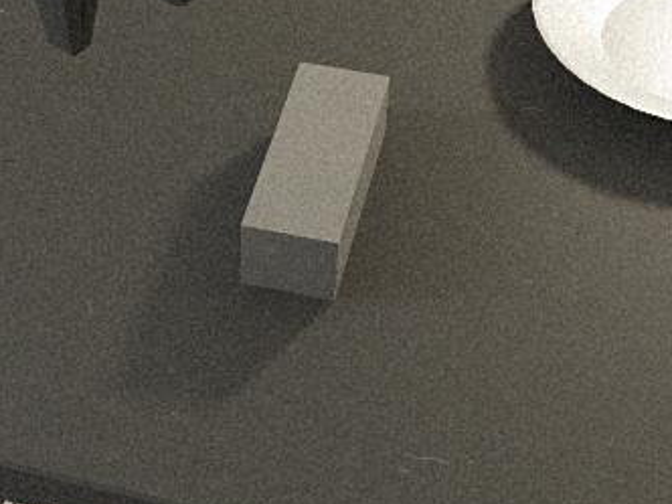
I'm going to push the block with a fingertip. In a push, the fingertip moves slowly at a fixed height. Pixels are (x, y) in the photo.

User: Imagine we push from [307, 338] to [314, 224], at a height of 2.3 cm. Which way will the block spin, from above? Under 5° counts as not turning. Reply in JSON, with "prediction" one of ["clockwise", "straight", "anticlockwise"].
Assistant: {"prediction": "straight"}
